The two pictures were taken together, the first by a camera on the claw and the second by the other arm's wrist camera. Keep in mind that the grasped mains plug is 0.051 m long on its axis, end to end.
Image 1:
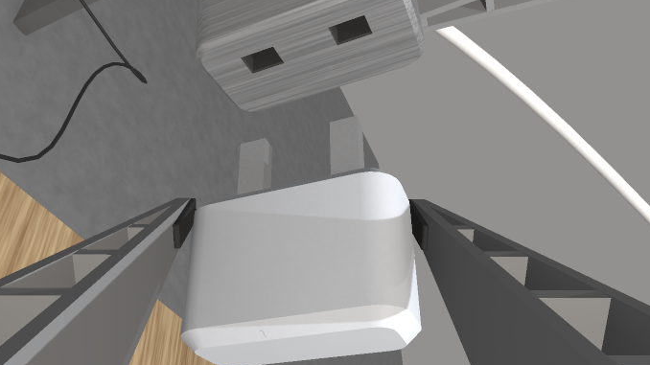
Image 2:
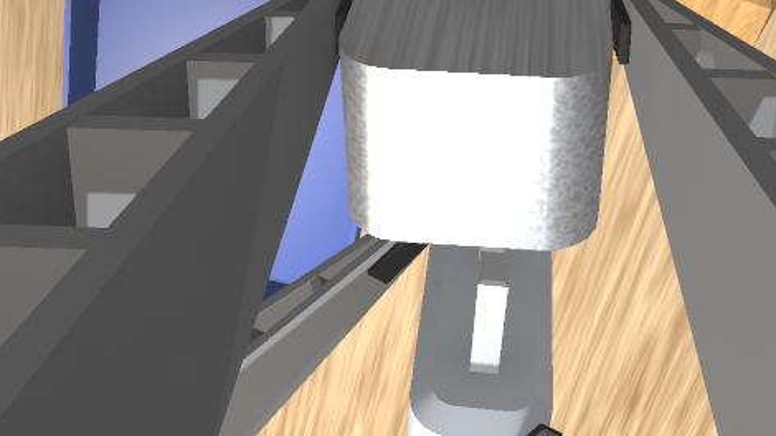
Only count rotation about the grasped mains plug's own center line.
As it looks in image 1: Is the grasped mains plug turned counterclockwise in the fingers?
Yes
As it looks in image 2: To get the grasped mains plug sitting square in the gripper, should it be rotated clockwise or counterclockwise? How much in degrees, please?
22° counterclockwise
